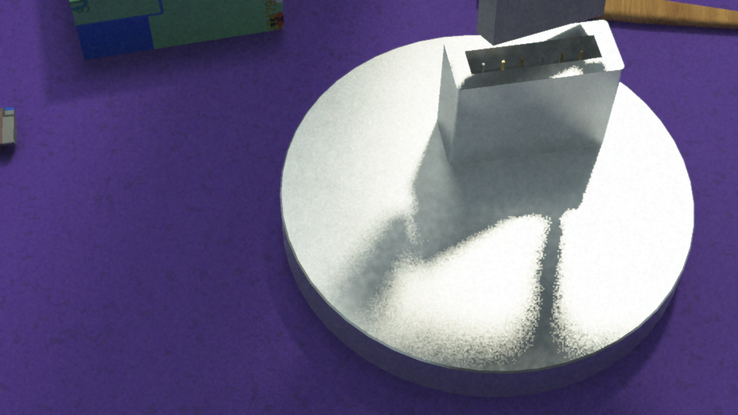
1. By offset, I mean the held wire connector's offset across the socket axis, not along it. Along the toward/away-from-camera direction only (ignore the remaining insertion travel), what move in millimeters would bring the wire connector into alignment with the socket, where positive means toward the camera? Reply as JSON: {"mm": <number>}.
{"mm": 4}
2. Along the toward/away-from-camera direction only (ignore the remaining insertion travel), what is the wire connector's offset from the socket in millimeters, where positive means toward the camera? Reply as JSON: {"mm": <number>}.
{"mm": -4}
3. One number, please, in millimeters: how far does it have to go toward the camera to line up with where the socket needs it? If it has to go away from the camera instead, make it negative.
+4 mm
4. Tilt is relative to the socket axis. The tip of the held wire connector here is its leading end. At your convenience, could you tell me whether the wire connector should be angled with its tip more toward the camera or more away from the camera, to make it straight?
Away
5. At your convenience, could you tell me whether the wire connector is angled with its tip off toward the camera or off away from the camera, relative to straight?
Toward
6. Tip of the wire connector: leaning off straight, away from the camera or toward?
Toward
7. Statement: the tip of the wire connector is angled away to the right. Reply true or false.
true
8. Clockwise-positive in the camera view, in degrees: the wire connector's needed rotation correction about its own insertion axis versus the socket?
19°
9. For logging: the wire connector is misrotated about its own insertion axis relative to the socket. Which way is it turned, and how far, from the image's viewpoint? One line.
counterclockwise 19 degrees
